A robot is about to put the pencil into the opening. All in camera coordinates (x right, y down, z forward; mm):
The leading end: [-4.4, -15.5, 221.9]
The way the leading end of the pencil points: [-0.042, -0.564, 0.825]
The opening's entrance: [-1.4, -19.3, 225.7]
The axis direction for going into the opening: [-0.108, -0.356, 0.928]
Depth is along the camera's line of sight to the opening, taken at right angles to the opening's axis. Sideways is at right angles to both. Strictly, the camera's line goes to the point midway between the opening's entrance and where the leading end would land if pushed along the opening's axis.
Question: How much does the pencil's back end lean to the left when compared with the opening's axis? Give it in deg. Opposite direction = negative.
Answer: 8

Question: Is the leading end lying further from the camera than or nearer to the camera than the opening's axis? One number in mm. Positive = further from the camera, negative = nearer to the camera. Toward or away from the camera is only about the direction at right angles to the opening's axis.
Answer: 1.0

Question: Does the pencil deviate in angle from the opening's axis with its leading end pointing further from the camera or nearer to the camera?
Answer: Nearer

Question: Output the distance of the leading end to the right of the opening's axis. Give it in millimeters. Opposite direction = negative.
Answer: -4.0
